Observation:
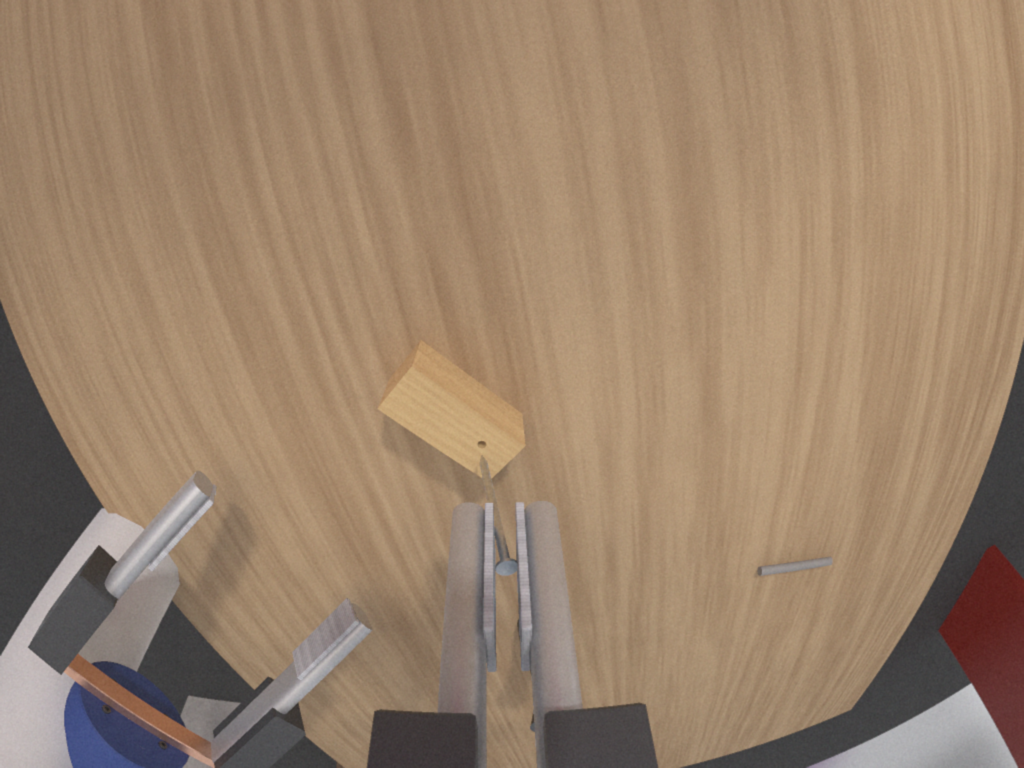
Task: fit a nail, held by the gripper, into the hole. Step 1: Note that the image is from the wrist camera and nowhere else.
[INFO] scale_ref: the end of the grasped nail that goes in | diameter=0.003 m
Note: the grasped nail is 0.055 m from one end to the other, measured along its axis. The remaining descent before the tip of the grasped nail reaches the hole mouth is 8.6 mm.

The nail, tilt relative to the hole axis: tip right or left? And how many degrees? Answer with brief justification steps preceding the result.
Tip at (481, 455)
50 mm back along its center line: (504, 556)
If it were straight, that would be at (479, 555)
The difference has a component of 25.2 px right
At about 3.47 px/mm, that's 25.2 / 3.47 = 7.3 mm
Its tail end leans asin(7.3 / 50) = 8° that way, so its tip points left
Answer: left, 8 deg
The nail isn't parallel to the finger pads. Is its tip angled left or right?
left
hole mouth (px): (481, 444)
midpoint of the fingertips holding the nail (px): (505, 527)
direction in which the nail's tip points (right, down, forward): [-0.18, -0.48, 0.86]
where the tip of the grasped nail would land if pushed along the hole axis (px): (482, 442)
